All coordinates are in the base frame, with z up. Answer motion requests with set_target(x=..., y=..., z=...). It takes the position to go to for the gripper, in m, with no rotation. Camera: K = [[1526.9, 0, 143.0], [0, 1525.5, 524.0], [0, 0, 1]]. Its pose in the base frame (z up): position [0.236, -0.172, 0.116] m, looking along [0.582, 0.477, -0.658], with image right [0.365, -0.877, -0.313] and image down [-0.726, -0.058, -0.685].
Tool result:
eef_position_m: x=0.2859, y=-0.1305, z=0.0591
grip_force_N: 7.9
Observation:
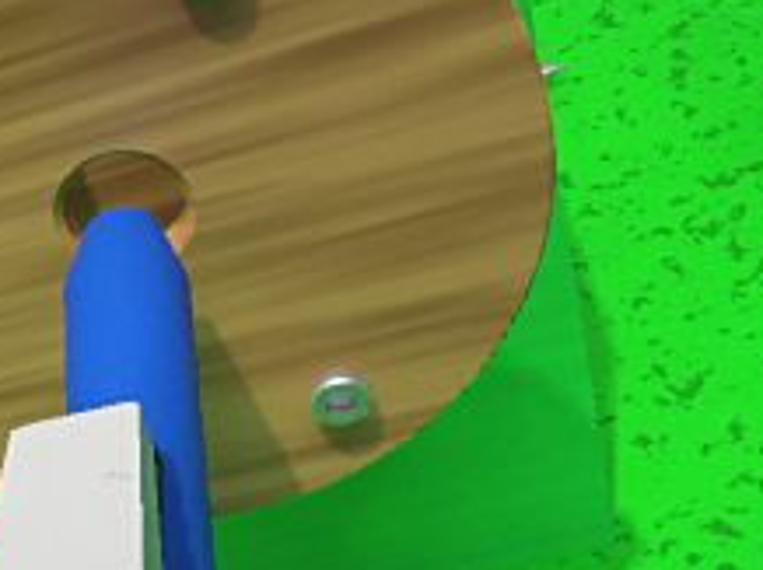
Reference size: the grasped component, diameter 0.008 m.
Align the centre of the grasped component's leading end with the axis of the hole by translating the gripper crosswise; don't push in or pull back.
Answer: set_target(x=0.2859, y=-0.1305, z=0.0590)
